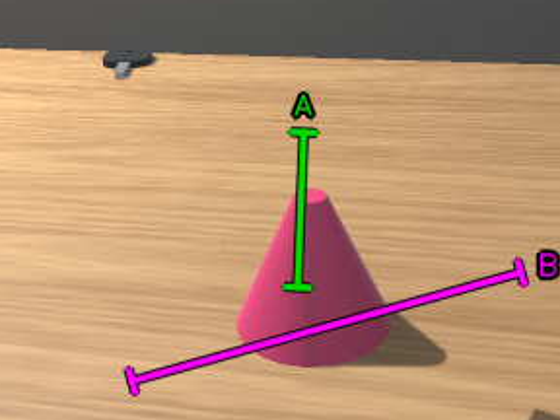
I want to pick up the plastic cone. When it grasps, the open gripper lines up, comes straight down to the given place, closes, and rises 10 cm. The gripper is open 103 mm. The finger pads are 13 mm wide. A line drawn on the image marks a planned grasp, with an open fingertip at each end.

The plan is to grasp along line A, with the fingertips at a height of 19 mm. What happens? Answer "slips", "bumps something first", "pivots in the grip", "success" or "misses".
success
